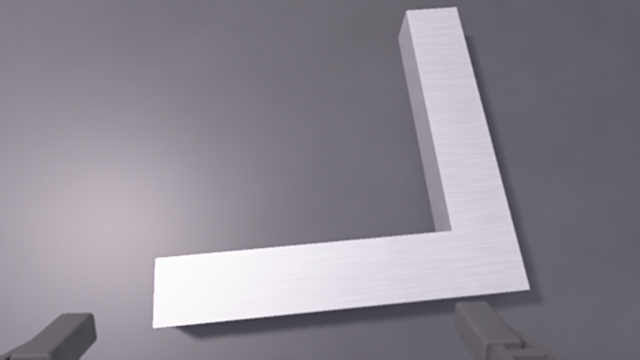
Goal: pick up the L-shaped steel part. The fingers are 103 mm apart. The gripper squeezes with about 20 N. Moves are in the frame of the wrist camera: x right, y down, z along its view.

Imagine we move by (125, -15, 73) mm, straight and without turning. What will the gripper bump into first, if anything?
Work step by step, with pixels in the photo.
Path of the gripper's tip: (277, 321) to (559, 234)
Height above the table: 82 mm to 20 mm
After 134 mm, a finger hits the L-shaped steel part at (414, 251).
Answer: The L-shaped steel part

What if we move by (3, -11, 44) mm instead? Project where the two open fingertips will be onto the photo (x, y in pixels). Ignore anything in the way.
(165, 259) and (424, 252)

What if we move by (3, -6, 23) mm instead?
(142, 284) and (440, 276)
